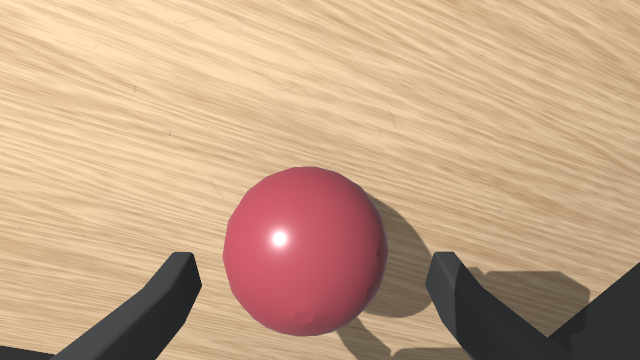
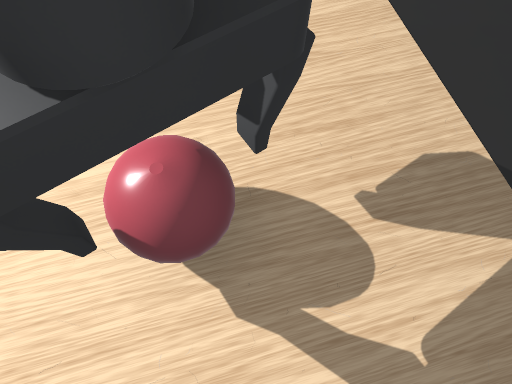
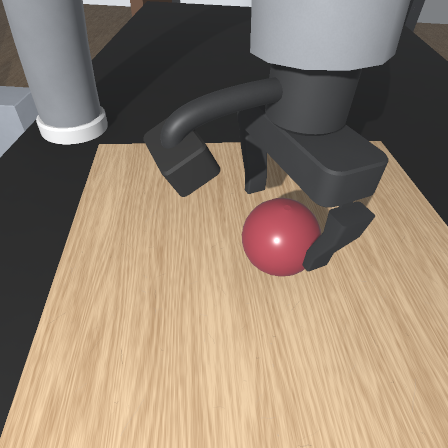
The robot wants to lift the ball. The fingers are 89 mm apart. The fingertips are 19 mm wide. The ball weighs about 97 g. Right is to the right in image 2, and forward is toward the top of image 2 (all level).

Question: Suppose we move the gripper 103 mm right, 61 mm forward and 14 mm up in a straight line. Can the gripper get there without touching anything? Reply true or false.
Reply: false
